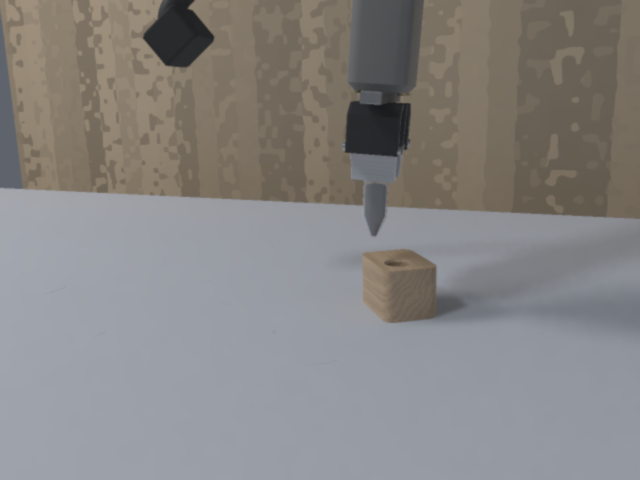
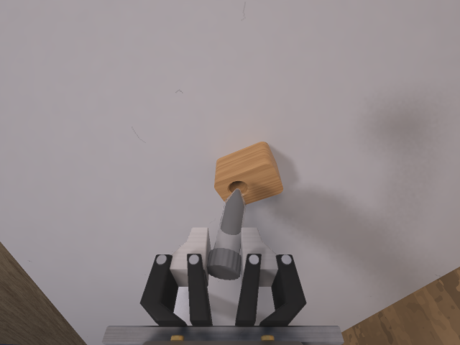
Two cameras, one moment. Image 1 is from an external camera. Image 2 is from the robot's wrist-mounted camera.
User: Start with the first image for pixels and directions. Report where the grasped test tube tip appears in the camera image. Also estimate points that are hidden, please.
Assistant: (373, 236)

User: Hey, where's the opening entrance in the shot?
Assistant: (398, 262)

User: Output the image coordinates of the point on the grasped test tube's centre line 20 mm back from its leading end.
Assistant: (375, 205)

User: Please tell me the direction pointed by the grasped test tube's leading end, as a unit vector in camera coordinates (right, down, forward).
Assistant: [-0.01, 0.92, 0.38]

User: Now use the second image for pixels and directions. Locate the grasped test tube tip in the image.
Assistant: (237, 190)

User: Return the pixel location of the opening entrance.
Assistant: (238, 189)

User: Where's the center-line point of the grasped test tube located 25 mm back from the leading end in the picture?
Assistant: (232, 220)

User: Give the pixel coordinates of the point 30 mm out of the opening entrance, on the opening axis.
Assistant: (239, 219)

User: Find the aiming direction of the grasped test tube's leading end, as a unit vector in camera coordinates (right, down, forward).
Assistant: [0.16, -0.68, 0.71]

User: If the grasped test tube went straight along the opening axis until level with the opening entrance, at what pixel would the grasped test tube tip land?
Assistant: (237, 175)

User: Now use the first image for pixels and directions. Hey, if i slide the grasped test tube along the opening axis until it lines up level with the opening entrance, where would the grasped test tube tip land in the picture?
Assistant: (373, 262)

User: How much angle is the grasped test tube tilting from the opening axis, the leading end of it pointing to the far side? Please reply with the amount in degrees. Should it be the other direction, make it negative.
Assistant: 10

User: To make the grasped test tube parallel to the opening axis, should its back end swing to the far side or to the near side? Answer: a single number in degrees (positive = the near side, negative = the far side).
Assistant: -10

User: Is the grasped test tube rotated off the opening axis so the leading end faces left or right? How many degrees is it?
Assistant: left, 3°

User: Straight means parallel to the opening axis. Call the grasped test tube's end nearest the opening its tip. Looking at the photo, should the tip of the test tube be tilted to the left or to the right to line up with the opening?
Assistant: To the right.
